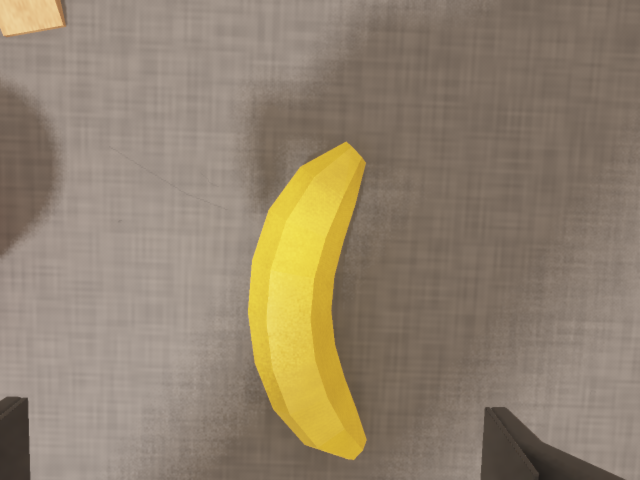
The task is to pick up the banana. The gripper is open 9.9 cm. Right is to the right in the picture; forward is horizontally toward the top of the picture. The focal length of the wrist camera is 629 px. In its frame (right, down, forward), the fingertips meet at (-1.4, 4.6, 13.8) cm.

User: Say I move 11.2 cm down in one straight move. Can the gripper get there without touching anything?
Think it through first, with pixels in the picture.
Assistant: Path of the gripper's tip: (257, 451) to (280, 323)
Height above the table: 14.4 cm to 3.3 cm
Nothing is in the way.
Answer: Yes

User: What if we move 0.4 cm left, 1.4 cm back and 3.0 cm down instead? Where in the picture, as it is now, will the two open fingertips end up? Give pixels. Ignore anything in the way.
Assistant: (66, 446) and (434, 453)

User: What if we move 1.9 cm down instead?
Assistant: (64, 411) and (460, 419)

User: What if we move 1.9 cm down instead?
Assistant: (63, 412) and (461, 420)

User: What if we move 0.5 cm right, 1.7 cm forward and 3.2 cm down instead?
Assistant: (99, 332) and (469, 340)
